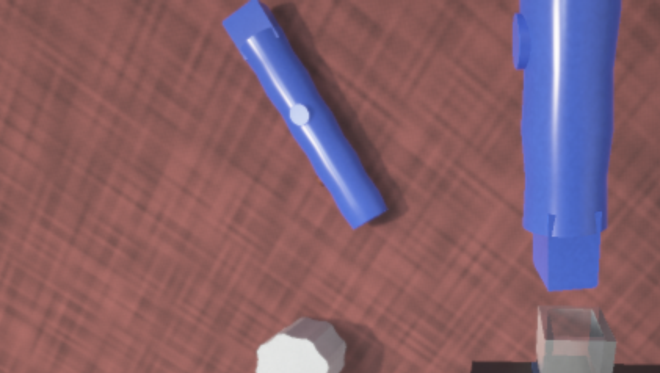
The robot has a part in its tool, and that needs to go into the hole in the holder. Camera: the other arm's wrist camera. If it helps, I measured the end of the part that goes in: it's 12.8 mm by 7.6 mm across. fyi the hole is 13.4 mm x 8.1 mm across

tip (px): (563, 276)
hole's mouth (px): (574, 321)
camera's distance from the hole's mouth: 9.2 cm
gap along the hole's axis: 8.8 mm
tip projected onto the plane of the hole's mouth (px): (559, 327)
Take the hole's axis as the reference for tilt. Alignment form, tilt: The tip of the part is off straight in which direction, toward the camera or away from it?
The tip is off straight by 3° away from the camera.
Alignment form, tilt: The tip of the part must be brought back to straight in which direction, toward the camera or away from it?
The tip must be brought back 3° toward the camera.
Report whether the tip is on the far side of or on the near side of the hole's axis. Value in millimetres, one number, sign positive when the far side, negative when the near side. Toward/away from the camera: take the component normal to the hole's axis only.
-3.1
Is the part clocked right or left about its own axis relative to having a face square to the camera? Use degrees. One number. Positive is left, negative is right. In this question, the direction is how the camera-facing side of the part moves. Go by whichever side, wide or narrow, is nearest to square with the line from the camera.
-13
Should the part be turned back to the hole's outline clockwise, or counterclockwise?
clockwise
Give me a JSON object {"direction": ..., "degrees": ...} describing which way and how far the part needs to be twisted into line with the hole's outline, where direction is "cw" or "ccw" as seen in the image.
{"direction": "cw", "degrees": 7}
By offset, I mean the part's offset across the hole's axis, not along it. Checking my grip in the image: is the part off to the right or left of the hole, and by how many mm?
Left, 2.4 mm
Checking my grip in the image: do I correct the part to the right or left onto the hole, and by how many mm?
Right, 2.4 mm
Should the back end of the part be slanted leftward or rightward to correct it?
It should be slanted rightward.
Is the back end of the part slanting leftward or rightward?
It slants leftward.
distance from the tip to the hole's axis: 3.9 mm
